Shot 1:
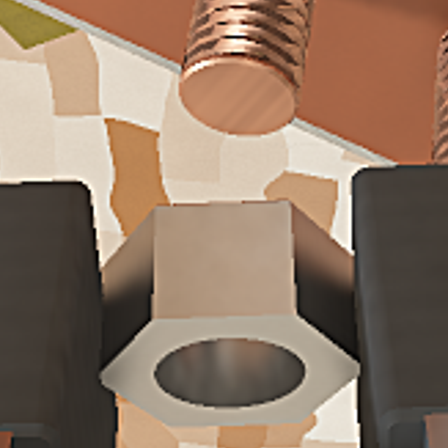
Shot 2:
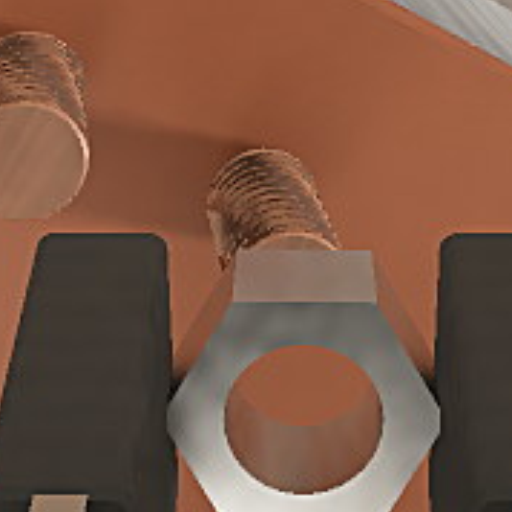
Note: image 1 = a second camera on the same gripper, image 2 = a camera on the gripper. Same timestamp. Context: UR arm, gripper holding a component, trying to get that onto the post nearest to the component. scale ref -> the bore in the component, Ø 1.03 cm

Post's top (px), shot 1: (237, 100)
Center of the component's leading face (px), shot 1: (228, 259)
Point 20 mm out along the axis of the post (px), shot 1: (195, 335)
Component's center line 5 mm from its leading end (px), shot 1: (229, 325)
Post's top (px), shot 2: (290, 289)
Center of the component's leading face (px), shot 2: (303, 356)
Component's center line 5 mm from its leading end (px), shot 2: (303, 392)
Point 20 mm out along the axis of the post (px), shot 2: (337, 435)
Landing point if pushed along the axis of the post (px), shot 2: (276, 270)
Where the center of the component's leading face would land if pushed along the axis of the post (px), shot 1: (252, 115)
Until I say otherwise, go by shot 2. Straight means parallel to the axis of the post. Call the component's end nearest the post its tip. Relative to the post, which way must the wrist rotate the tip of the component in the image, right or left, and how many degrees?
Left, 8 degrees
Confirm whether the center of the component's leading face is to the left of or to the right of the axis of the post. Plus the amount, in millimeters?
1 mm left
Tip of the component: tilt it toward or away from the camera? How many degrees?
Toward, 6°
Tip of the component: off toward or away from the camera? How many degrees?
Away, 6°
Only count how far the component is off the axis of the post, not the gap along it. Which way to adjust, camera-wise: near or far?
Far.
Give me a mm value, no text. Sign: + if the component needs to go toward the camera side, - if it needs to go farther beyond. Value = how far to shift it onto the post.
-2
